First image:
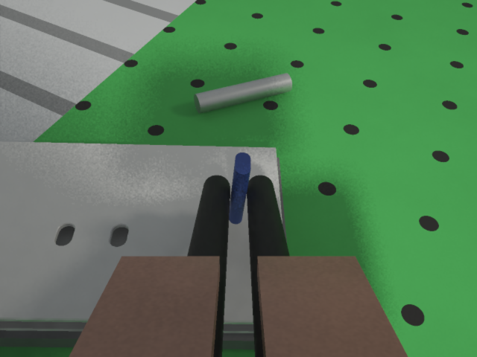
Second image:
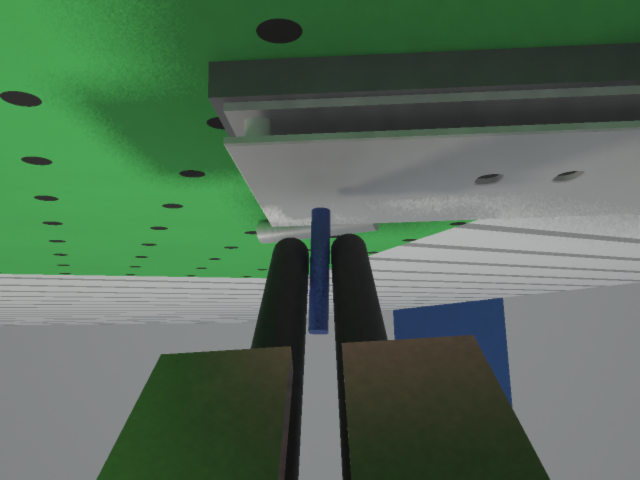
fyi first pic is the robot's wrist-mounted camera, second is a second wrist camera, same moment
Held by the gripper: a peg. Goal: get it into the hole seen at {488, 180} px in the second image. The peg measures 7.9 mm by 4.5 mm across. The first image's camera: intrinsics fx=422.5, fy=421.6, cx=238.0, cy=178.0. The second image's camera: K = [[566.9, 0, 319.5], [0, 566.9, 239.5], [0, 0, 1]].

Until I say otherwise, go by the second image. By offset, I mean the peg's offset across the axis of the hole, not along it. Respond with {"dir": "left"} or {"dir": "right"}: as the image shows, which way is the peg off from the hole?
{"dir": "left"}
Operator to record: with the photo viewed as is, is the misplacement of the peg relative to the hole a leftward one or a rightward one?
Leftward
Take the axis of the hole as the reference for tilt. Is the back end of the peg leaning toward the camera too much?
Yes
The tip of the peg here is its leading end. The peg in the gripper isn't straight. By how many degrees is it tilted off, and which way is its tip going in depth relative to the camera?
7°, tip away from the camera
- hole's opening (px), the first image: (118, 235)
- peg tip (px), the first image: (235, 214)
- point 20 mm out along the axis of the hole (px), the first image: (107, 197)
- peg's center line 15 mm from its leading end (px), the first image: (239, 189)
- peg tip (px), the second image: (321, 213)
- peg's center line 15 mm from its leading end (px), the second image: (319, 273)
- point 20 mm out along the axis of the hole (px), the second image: (496, 265)
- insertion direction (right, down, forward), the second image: [-0.03, -0.98, 0.18]
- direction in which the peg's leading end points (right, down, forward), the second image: [0.02, -0.96, 0.29]
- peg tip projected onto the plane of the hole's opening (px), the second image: (320, 193)
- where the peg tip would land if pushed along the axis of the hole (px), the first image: (235, 222)
